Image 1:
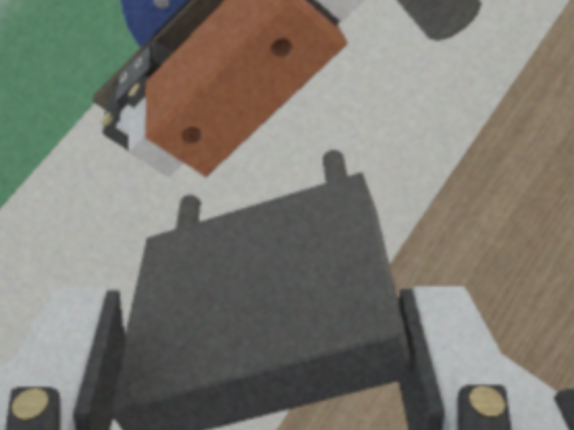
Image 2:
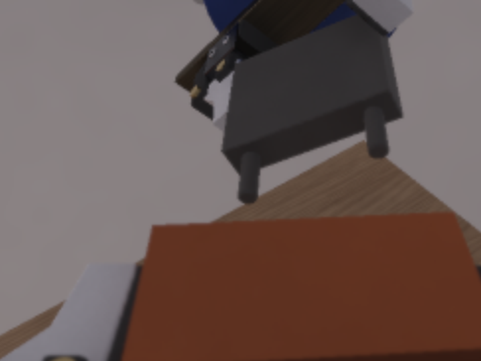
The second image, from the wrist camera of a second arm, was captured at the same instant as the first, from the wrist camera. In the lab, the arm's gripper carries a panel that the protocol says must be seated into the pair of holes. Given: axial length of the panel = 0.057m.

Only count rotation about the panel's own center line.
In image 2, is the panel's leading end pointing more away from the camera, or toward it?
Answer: toward

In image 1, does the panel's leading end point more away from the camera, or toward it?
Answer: away

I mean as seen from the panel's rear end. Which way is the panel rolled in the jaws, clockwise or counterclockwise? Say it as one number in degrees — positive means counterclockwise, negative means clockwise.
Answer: 21
